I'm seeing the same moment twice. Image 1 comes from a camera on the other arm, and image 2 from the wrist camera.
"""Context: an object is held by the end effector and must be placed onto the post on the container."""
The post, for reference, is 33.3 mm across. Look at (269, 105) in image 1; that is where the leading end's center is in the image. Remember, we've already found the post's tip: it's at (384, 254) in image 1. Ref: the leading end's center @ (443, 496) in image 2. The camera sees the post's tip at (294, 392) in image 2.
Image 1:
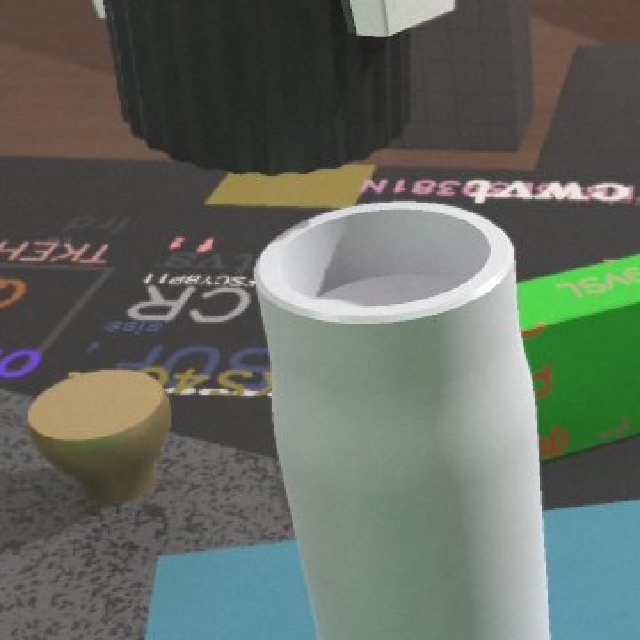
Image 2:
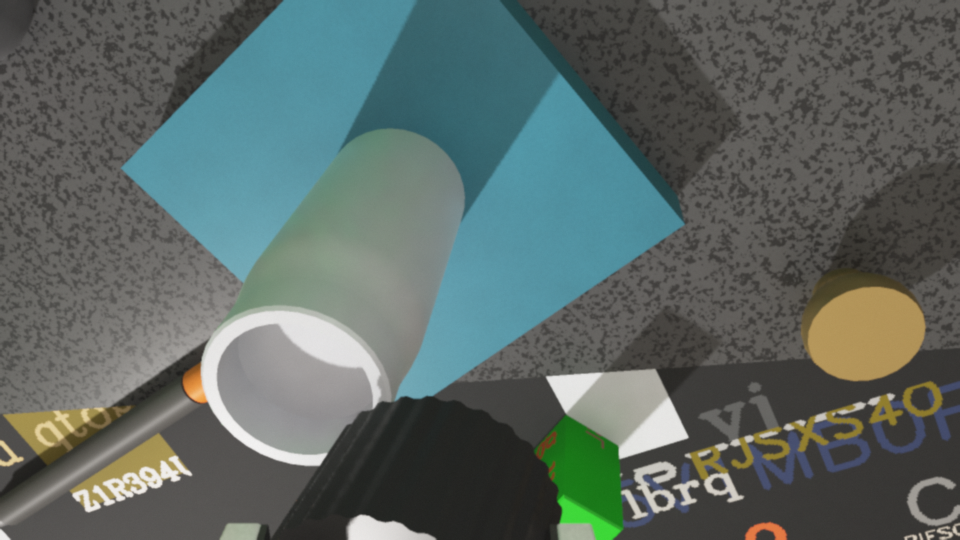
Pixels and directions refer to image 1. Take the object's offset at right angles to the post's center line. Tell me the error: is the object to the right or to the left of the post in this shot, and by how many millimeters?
To the left, 11.8 millimeters
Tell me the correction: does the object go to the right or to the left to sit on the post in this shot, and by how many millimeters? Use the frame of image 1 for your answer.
To the right, 11.8 millimeters
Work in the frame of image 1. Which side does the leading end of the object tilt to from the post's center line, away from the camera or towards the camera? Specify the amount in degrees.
7° away
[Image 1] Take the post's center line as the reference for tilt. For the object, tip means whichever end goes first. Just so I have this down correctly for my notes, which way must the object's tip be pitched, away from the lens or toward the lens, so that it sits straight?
Toward
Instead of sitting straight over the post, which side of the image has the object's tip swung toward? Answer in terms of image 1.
Left
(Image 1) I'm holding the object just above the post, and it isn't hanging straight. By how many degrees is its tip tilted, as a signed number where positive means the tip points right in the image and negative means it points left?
-5°
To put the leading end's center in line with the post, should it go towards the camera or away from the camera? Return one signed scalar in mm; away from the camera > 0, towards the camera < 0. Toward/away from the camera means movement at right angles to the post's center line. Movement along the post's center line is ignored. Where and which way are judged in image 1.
-26.4
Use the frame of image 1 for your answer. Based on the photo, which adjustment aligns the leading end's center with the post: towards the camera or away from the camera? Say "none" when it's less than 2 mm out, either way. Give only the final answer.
towards
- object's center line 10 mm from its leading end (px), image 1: (263, 35)
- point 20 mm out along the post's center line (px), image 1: (364, 104)
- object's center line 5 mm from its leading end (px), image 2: (433, 517)
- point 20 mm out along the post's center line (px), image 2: (253, 471)
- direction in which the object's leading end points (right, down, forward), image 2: [0.26, -0.43, 0.86]
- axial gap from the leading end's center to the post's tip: 11.4 mm
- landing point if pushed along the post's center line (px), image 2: (453, 449)
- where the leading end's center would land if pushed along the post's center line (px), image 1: (283, 182)
